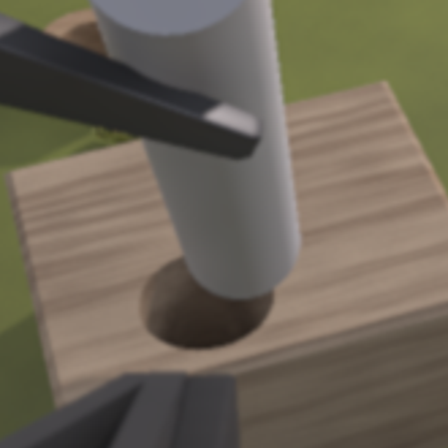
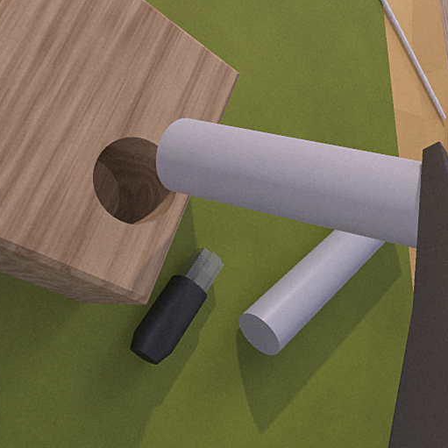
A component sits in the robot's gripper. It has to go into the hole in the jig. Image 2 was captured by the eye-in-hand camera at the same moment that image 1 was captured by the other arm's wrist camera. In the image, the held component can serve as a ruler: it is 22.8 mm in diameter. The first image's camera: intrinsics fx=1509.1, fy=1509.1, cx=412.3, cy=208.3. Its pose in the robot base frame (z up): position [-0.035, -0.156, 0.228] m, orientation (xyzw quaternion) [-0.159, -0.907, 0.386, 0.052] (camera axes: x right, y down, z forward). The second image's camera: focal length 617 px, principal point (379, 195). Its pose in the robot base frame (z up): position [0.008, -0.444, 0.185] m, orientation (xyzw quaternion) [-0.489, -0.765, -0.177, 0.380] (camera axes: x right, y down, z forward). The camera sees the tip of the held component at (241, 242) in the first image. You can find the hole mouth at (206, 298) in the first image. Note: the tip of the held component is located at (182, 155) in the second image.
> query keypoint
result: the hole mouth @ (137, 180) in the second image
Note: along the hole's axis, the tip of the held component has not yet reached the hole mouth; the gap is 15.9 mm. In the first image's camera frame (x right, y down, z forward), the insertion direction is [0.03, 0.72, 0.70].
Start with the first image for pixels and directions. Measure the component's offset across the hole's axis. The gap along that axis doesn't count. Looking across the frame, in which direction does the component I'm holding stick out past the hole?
To the right.
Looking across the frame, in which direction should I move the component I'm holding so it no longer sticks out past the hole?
To the left.
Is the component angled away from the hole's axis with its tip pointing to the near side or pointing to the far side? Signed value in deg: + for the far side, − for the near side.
27
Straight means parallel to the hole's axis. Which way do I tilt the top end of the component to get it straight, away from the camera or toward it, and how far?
Away from the camera, 27 degrees
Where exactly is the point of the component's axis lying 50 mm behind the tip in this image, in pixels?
(218, 148)
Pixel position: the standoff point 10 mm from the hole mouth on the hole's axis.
(200, 264)
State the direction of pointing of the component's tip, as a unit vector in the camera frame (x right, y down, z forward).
[-0.03, 0.33, 0.94]
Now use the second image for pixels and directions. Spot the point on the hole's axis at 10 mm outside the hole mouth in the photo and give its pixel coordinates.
(153, 176)
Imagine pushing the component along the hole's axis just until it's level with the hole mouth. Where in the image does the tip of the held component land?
(155, 162)
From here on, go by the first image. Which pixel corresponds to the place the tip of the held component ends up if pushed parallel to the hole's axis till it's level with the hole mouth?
(250, 297)
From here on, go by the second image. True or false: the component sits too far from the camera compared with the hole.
True
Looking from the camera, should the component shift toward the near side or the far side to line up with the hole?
Near side
